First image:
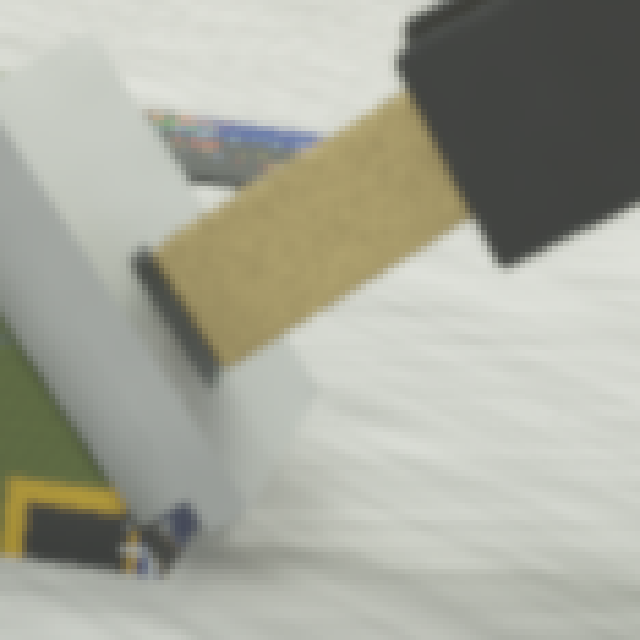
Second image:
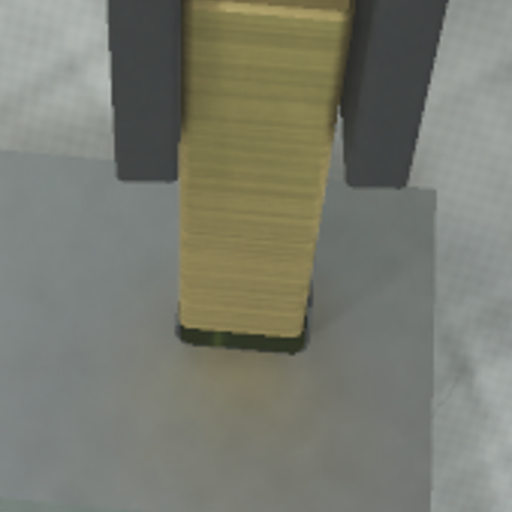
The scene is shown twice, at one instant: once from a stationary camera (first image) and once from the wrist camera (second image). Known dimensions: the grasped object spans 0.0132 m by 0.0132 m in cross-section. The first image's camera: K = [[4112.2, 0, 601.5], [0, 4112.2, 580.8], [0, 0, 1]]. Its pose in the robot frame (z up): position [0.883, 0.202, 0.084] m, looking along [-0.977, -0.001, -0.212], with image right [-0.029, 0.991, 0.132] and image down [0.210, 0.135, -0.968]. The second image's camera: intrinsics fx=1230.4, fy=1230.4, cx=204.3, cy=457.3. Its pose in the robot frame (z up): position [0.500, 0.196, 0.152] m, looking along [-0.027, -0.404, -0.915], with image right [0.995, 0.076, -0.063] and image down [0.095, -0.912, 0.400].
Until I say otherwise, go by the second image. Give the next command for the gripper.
It's lined up and straight, so slide it straight in.
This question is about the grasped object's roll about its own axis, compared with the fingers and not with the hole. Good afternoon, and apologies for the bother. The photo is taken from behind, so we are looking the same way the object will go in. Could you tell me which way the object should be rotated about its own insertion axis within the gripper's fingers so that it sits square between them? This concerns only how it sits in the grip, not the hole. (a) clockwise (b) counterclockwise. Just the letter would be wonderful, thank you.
b
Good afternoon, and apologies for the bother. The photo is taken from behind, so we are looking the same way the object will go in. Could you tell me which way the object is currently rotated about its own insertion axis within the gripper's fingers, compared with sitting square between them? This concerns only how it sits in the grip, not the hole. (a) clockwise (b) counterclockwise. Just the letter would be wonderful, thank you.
a
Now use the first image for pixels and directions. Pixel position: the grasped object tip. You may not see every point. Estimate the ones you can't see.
(194, 303)
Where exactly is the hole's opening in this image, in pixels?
(178, 315)
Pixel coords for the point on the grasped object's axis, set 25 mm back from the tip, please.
(418, 165)
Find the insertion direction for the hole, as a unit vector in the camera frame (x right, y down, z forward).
[-0.85, 0.51, 0.14]
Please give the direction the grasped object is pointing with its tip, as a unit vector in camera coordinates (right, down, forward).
[-0.85, 0.51, 0.14]
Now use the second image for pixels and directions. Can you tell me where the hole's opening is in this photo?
(246, 293)
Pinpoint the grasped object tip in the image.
(244, 284)
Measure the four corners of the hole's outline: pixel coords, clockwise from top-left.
(190, 237), (312, 248), (304, 352), (177, 340)
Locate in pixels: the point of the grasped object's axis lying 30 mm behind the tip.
(261, 85)
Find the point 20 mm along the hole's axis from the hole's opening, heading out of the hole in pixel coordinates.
(256, 174)
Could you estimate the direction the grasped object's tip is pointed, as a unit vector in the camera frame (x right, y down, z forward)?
[-0.02, 0.45, 0.89]
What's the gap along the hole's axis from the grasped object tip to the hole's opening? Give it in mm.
1.9 mm
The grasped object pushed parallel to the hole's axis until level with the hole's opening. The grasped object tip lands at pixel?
(244, 294)
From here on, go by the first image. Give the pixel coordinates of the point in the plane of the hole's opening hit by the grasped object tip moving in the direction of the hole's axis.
(178, 314)
